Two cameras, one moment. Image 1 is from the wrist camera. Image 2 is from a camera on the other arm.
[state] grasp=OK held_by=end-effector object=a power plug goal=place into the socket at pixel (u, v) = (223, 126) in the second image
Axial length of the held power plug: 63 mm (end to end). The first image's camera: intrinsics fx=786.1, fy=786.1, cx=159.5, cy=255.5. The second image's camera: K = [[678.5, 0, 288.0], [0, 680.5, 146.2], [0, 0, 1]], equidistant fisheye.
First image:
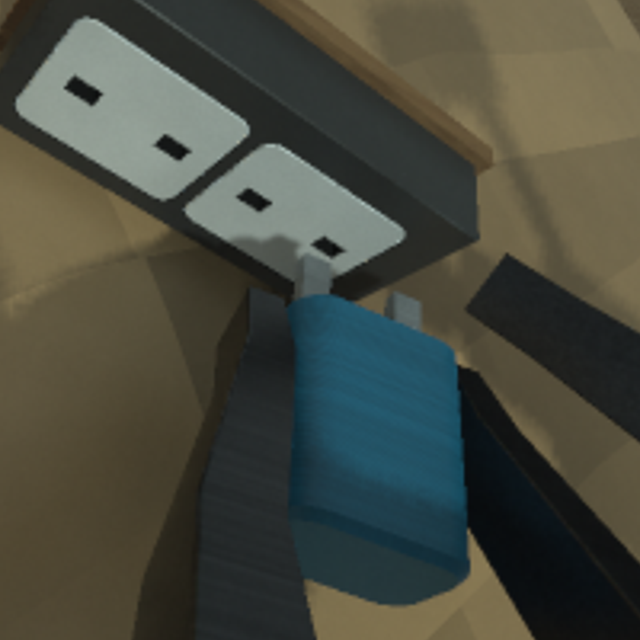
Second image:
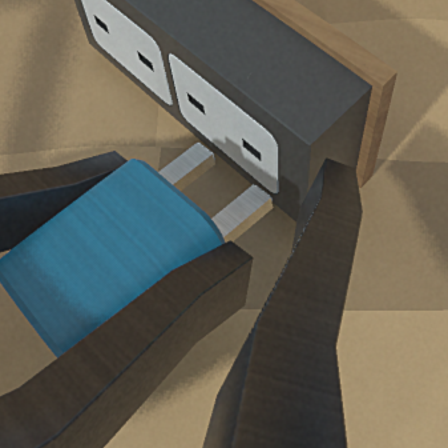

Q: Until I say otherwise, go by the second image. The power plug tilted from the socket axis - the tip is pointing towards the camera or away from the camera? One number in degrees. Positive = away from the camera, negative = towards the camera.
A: 3

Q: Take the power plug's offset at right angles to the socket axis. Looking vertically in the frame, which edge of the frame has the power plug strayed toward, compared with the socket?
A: The bottom edge

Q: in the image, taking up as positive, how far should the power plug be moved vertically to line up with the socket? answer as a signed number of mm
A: +11.3 mm

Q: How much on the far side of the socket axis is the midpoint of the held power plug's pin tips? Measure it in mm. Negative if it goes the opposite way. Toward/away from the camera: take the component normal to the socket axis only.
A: -11.9

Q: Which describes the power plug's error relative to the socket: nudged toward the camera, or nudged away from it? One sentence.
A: It's nudged toward the camera.

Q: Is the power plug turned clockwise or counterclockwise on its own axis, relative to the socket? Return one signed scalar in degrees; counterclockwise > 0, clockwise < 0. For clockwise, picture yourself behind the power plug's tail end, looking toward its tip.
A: 13

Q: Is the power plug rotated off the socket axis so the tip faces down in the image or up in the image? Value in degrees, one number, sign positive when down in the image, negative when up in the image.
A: 4

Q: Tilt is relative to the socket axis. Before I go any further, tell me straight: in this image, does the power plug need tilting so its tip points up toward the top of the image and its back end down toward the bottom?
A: Yes

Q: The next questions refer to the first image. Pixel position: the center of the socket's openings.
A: (291, 224)

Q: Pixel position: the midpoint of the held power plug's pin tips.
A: (358, 280)

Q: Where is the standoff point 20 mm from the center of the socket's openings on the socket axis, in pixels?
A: (282, 296)

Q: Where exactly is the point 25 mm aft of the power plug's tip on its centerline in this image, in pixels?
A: (355, 376)

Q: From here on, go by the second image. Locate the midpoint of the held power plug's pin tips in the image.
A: (235, 172)

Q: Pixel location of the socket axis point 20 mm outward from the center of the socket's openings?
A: (169, 173)

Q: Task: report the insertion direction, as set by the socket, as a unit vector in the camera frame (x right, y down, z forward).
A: [0.68, -0.63, 0.38]

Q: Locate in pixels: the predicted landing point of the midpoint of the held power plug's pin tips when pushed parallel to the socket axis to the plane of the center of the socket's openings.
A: (262, 147)

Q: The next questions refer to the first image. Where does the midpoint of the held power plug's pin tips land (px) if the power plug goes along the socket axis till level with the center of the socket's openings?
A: (360, 245)

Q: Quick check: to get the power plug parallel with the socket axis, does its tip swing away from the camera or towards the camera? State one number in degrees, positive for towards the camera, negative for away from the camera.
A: 5

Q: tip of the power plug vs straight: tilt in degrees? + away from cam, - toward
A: +5°

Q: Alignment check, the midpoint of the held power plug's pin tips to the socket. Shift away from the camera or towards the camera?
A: Towards

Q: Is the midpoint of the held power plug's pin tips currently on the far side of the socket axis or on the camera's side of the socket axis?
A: Far side

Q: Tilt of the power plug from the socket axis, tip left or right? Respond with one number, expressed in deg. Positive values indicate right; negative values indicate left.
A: -1
